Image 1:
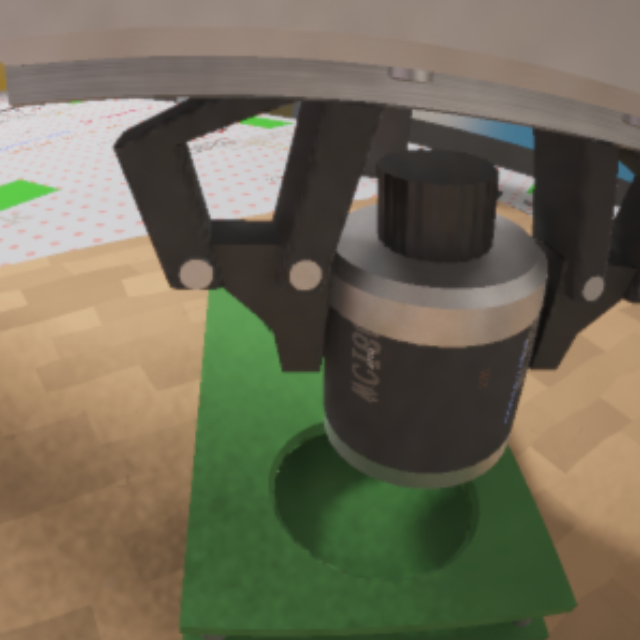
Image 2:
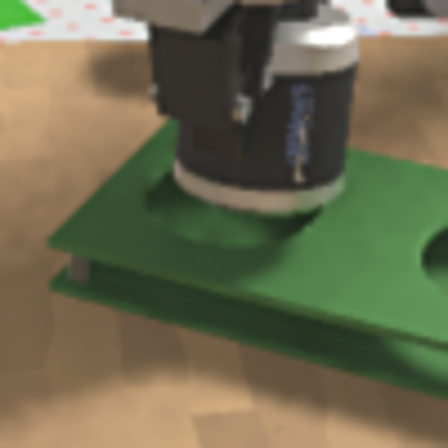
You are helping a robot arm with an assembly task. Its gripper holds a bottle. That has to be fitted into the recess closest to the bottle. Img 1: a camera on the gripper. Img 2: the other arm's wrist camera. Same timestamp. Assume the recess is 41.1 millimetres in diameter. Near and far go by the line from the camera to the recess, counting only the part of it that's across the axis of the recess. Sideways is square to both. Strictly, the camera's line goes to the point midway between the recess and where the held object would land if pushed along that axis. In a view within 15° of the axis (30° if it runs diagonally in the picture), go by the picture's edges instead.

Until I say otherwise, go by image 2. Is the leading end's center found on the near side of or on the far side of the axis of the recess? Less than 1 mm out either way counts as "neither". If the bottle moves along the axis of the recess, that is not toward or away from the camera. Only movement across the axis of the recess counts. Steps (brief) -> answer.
Image 2: leading end at [257, 185], recess at [232, 196]
Image 1: leading end at [416, 422], recess at [376, 488]
Let g be the gap along the axis, d the offset away from image 2's camera, and s the offset to the right in image 2
s ≈ 5.7 mm
In image 2 it looks 2.9 mm out along the axis: 0.86 g + 0.51 d - 0.01 s = 2.9
In image 1 it looks 14.9 mm out along the axis: 0.7 g - 0.49 d + 0.53 s = 14.9
Solving: g = 9.6 mm, d = -10.5 mm
Answer: near side
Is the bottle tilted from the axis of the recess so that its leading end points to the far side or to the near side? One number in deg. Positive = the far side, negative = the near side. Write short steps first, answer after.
If it were straight, the bottle would be seen about 60° from end-on
It's seen about 68° from end-on
Its upper end leans 68 - 60 = 8° to the far side, so its leading end points to the near side
Answer: -8
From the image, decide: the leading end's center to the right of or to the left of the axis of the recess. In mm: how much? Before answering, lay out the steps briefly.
Leading end at [257, 185], recess at [232, 196]
Gap along the axis ≈ 9.7 mm
Pushed straight in, it lands at [255, 221]
Its miss has a component of 24.3 px right
Scale that way ≈ 4.26 px/mm
Offset = 24.3 / 4.26 = 5.7 mm
Answer: right, 5.7 mm
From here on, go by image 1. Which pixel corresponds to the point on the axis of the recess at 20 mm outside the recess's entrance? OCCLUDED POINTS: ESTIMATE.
[399, 412]
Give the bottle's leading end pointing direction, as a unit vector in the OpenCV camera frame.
[0.14, 0.80, 0.59]
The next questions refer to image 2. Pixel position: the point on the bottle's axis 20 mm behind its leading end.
[265, 102]
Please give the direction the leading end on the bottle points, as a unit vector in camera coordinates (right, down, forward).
[-0.08, 0.93, 0.36]
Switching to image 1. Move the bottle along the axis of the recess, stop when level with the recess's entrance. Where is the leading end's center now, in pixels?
[405, 457]
